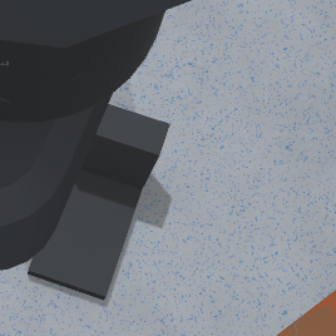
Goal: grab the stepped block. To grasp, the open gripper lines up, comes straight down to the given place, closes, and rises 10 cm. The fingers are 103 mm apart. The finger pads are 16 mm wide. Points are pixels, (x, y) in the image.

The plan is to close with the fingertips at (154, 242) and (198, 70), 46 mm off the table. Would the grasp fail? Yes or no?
Yes
